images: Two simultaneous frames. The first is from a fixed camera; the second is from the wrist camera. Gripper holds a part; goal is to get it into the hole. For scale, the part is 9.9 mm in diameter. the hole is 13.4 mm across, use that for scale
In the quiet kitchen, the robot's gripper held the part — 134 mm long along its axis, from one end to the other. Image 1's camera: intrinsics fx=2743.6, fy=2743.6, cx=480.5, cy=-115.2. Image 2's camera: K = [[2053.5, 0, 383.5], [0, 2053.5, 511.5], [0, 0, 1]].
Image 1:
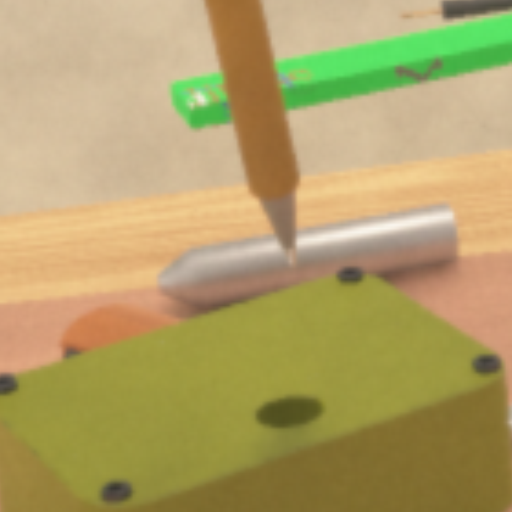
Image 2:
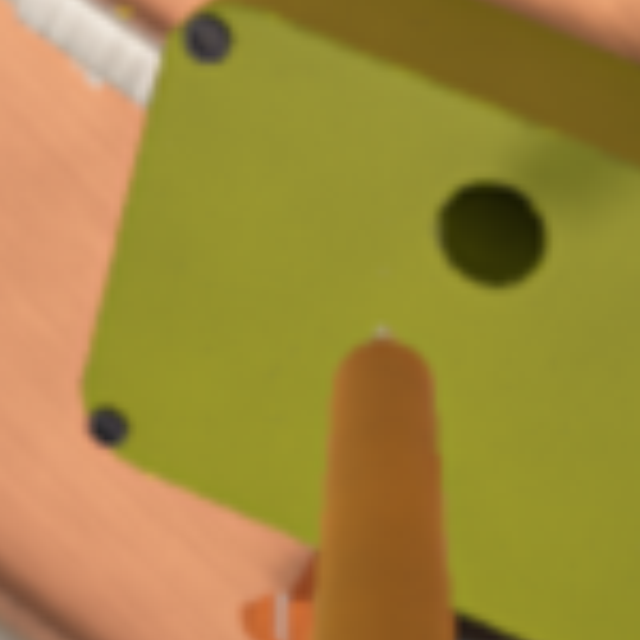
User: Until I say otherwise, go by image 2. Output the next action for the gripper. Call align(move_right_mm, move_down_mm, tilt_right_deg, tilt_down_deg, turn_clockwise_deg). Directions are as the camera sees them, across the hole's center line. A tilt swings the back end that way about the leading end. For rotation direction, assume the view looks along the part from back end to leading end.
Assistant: align(4.2, 1.1, -17, 12, 0)
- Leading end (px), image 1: x=293, y=264
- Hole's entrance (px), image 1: x=289, y=410
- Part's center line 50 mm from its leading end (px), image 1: x=247, y=65
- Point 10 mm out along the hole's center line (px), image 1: x=283, y=363
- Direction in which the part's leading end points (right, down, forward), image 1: [0.12, 0.80, 0.59]
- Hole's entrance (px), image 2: x=490, y=236
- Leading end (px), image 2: x=383, y=330
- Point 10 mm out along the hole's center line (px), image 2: x=468, y=271
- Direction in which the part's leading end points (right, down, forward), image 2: [0.00, -0.34, 0.94]
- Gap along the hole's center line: 29.2 mm
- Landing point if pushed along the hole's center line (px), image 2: x=456, y=223
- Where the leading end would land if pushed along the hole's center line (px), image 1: x=309, y=403
